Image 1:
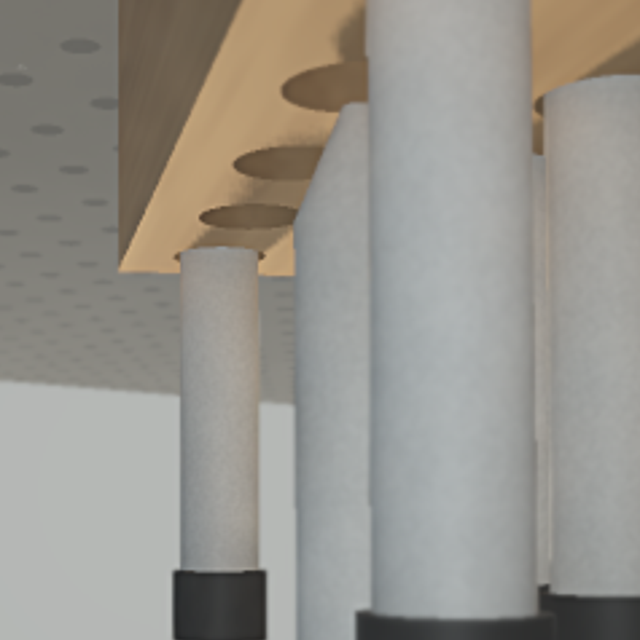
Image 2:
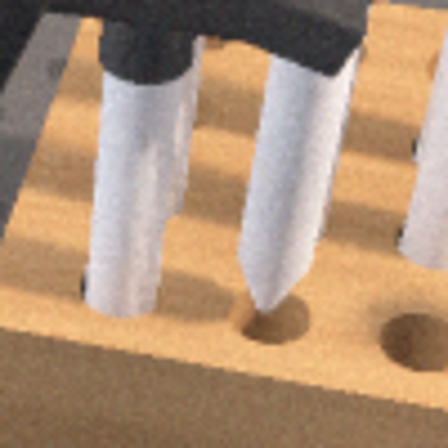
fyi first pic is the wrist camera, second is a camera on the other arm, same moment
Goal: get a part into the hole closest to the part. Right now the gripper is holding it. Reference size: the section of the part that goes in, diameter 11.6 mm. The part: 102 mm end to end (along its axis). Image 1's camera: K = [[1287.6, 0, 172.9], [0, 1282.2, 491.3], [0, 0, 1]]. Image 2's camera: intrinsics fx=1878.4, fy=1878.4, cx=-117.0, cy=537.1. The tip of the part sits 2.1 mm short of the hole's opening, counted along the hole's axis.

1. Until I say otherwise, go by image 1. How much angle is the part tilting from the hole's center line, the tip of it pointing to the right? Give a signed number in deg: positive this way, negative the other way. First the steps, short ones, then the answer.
Tip at (357, 107)
30 mm back along its center line: (359, 437)
If it were straight, that would be at (359, 437)
The difference has a component of 0.2 px to the right
At about 11.24 px/mm, that's 0.2 / 11.24 = 0.0 mm
Its back end leans asin(0.0 / 30) = 0° that way
Answer: 0
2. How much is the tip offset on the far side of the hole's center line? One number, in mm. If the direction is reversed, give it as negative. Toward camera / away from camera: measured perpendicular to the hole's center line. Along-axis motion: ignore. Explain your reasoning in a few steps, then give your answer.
Image 1: tip at (357, 107), hole at (355, 88)
Image 2: tip at (265, 305), hole at (269, 315)
Let g be the gap along the axis, d the offset away from image 1's camera, and s the offset to the right in image 1
s ≈ 0.2 mm
In image 1 it looks 1.7 mm out along the axis: 0.95 g + 0.32 d = 1.7
In image 2 it looks -1.0 mm across the axis (right is positive): 0.97 d - 0.25 s = -1.0
Solving: g = 2.1 mm, d = -1.0 mm
Answer: -1.0
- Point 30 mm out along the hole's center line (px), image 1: (357, 414)
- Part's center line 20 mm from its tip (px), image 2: (283, 210)
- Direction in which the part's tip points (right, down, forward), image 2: [0.01, 0.63, 0.77]
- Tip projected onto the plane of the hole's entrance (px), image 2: (263, 314)
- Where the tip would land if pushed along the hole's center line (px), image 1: (357, 84)
